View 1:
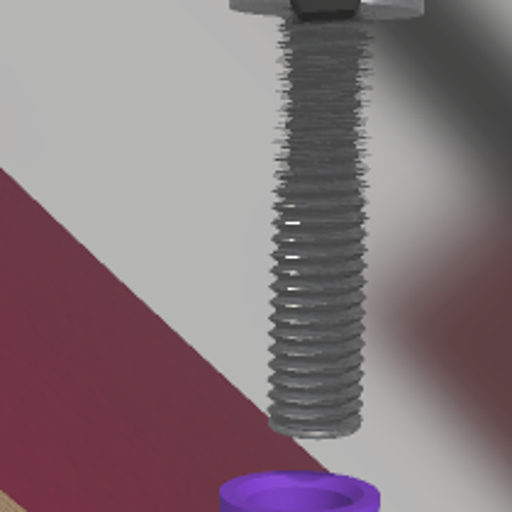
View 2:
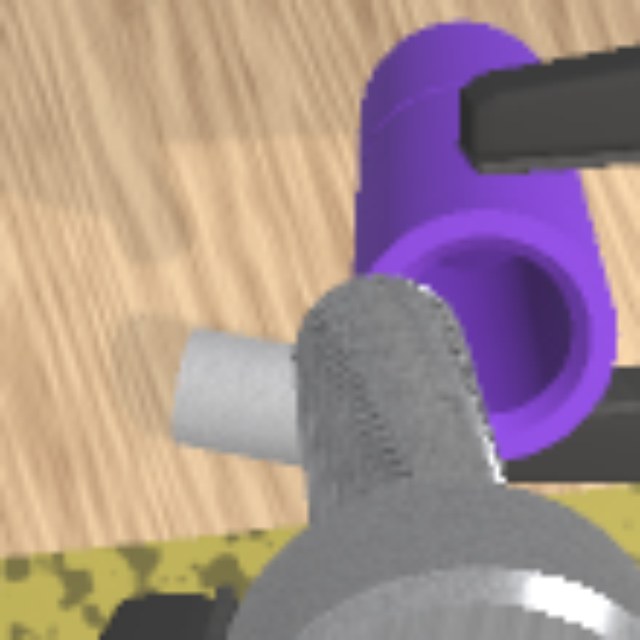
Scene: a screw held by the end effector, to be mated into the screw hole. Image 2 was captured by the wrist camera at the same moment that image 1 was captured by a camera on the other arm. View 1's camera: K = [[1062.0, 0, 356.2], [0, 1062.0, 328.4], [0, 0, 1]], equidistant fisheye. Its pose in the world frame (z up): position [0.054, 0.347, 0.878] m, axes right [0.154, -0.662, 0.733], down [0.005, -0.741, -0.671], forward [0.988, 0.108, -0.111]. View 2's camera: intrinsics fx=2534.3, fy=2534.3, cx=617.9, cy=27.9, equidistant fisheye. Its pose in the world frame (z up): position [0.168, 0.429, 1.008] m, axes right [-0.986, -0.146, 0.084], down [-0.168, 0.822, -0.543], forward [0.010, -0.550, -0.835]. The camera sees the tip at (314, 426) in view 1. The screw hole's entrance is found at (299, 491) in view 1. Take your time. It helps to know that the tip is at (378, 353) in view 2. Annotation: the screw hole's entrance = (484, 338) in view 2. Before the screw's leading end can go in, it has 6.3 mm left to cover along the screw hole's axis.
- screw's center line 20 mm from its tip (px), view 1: (318, 265)
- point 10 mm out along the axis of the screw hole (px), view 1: (301, 409)
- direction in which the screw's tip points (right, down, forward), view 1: [-0.03, 0.98, 0.20]
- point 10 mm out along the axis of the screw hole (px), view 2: (489, 387)
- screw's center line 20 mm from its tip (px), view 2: (400, 462)
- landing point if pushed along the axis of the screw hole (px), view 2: (378, 322)
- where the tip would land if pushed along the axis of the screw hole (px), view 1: (313, 475)
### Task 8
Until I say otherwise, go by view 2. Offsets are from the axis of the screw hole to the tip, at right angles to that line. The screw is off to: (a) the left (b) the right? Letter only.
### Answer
a
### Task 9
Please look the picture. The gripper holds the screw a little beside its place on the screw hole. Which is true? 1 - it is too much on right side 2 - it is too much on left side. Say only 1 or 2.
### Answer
2
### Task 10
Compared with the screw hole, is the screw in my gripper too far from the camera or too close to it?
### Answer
It's too close to the camera.
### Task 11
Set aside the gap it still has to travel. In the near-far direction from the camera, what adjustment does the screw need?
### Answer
Move it farther from the camera.
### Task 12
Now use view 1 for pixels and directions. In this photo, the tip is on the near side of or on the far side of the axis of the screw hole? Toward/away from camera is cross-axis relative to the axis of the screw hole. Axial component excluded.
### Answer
far side
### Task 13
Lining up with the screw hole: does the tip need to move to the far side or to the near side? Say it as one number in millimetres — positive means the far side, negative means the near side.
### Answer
-7.4
